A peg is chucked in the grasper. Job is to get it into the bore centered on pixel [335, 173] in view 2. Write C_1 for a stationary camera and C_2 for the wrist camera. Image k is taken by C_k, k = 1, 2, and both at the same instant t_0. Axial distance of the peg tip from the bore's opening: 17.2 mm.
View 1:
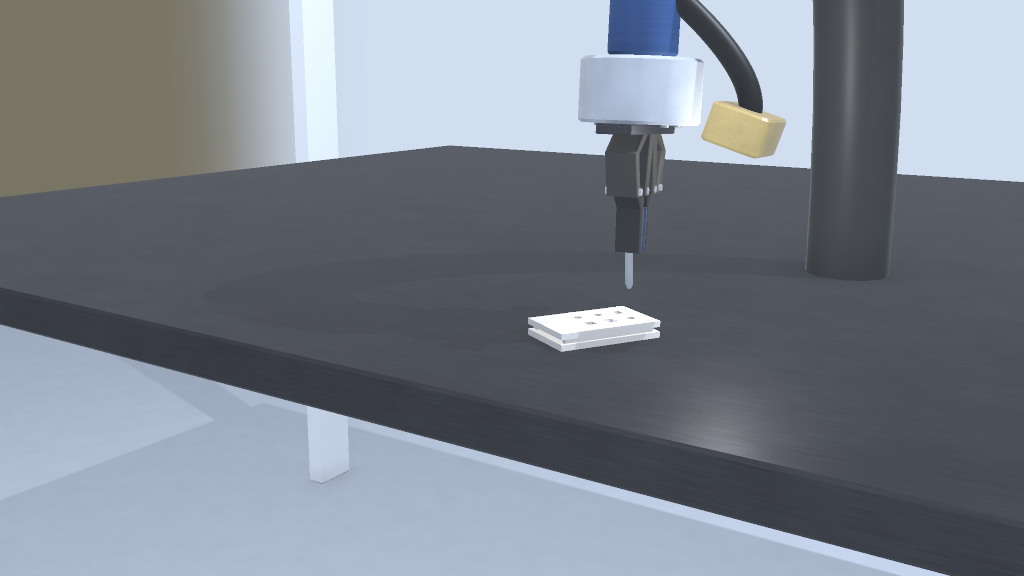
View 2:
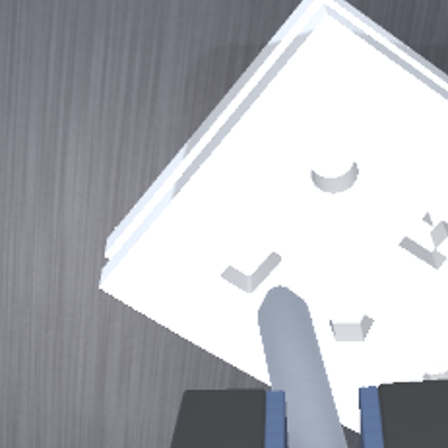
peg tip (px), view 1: (629, 288)
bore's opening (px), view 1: (630, 317)
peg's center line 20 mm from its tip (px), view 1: (628, 257)
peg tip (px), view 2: (278, 296)
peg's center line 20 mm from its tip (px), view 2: (311, 433)
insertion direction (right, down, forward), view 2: [-0.05, -0.30, 0.95]
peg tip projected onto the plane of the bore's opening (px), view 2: (271, 208)
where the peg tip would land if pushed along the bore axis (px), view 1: (628, 314)

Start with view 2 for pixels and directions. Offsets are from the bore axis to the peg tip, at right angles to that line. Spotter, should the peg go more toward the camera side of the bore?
Yes
